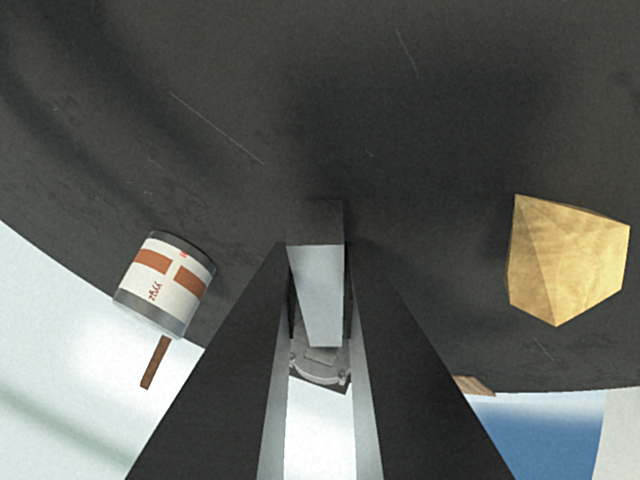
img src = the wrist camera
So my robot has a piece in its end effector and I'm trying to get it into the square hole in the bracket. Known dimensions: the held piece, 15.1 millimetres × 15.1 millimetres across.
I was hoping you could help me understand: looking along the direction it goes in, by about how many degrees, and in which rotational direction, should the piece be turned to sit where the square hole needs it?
20° clockwise
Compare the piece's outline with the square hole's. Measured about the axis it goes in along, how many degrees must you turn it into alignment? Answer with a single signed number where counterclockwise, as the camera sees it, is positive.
-20 degrees
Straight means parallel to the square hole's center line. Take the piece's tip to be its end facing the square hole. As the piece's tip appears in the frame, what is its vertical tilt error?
Tip tilted down
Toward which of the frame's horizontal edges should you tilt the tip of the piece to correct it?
Toward the top edge
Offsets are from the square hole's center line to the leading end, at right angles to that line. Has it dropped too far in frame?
No
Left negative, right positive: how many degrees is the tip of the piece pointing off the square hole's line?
2°
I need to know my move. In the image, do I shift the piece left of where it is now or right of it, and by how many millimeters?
Left of it, 1.6 mm
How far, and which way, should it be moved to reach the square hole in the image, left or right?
1.6 mm left
